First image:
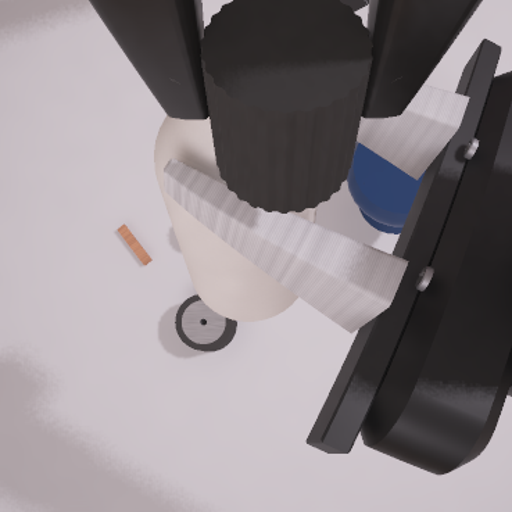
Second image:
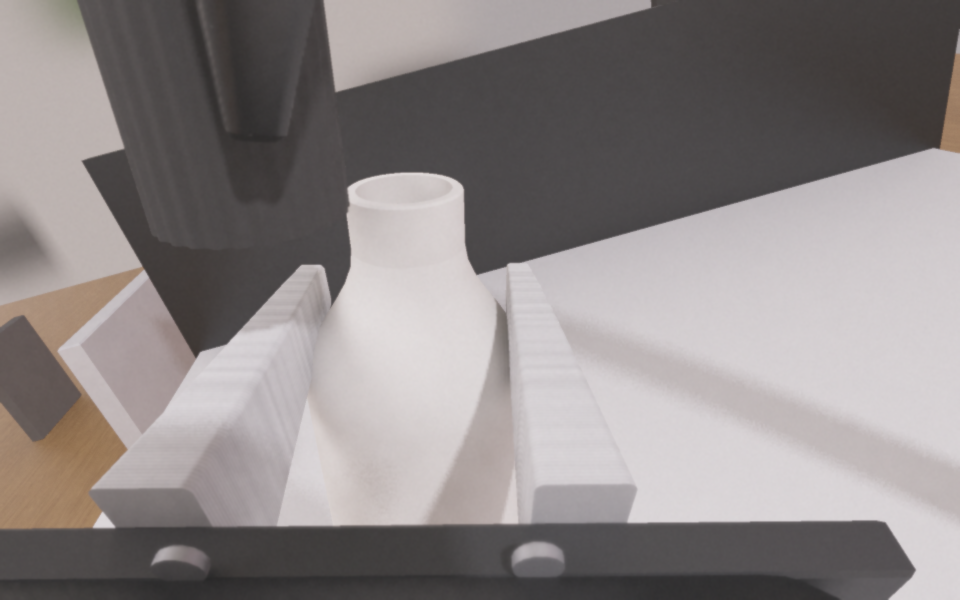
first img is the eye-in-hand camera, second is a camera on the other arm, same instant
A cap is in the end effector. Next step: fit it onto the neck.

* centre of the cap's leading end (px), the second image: (255, 213)
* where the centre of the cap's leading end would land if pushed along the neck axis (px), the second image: (260, 234)
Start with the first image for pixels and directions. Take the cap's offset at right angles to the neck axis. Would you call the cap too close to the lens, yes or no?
Yes
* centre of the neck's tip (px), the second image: (404, 188)
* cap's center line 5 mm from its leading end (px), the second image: (246, 173)
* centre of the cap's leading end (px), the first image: (284, 152)
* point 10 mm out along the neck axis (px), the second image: (399, 123)
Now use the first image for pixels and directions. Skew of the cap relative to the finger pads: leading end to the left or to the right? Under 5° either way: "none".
none
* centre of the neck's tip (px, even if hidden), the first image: (229, 61)
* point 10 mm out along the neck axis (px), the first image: (226, 25)
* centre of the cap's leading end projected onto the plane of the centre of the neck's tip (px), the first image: (283, 161)
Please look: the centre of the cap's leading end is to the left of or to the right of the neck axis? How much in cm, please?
right, 0.92 cm
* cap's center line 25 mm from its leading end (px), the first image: (286, 54)
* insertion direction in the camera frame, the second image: [0.01, 0.88, 0.48]
